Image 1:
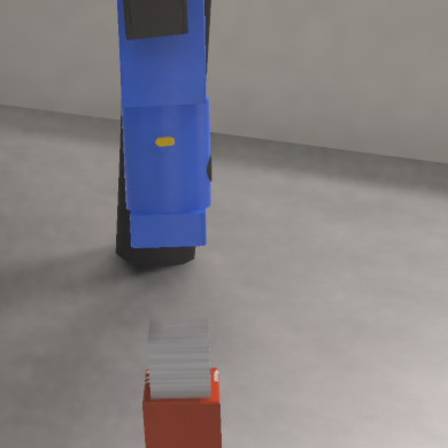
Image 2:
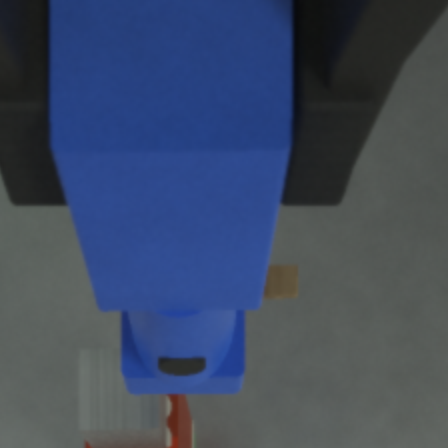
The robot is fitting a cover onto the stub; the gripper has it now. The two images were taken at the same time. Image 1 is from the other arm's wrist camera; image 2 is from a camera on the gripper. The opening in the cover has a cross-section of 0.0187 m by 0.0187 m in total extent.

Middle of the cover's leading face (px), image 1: (169, 237)
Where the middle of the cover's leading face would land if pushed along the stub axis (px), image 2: (192, 378)
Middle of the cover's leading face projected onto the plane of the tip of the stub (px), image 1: (173, 308)
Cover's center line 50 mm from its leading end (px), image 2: (177, 199)
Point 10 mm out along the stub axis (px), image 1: (176, 300)

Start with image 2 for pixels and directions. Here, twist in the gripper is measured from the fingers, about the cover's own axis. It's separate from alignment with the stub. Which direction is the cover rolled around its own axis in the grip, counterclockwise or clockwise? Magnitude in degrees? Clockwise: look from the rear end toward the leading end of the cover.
0 degrees

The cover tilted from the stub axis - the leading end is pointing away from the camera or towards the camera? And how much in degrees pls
Away, 2 degrees

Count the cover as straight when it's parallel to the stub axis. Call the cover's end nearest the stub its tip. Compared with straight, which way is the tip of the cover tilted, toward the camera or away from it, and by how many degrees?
Away from the camera, 2°
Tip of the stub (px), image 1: (178, 330)

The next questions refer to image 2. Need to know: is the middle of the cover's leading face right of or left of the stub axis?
Right

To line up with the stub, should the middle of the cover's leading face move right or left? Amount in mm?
Left, 16.6 mm
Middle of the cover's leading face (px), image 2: (183, 335)
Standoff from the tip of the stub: 24.7 mm

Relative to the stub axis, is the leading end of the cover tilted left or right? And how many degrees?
Left, 3 degrees

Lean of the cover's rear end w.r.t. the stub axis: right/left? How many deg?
Right, 3 degrees
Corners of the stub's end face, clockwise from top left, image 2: (78, 349), (158, 346), (158, 428), (78, 430)
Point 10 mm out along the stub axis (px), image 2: (111, 373)
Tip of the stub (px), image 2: (118, 388)
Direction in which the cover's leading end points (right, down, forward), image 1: [0.07, 0.95, 0.30]

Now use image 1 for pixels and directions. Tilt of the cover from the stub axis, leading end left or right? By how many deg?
Left, 1 degree
